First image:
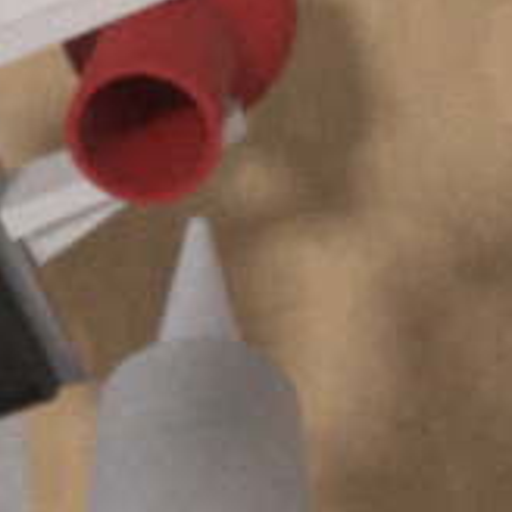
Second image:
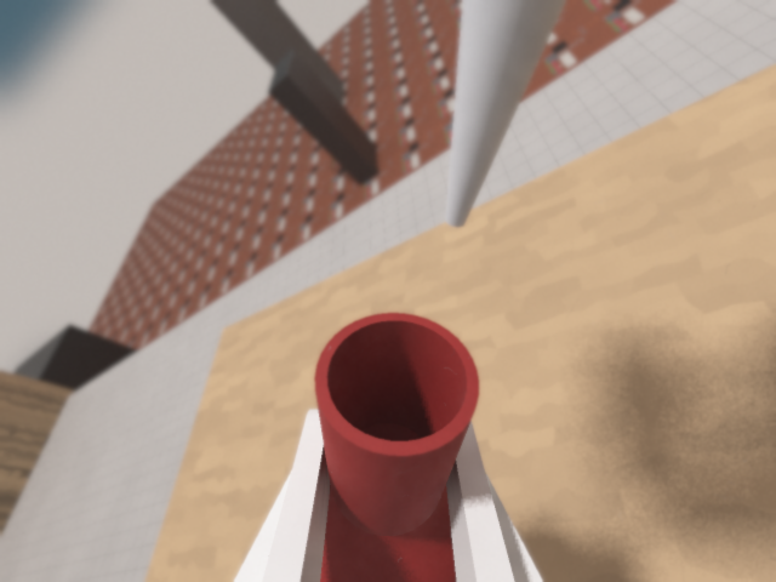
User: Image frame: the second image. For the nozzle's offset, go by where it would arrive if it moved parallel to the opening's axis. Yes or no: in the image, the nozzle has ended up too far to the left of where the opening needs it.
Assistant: No

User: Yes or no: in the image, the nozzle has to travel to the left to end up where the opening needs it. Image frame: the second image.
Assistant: Yes

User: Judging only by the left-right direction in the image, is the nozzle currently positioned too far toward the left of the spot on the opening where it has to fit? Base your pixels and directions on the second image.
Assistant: No

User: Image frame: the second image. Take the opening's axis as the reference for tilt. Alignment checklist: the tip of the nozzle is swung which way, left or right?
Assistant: left

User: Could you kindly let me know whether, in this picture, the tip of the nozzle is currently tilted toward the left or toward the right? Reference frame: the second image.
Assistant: The tip is tilted toward the left.

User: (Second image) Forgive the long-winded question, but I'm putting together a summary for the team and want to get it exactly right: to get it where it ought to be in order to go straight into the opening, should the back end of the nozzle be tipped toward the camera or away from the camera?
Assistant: Toward

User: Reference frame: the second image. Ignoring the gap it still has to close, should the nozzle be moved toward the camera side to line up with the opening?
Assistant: Yes
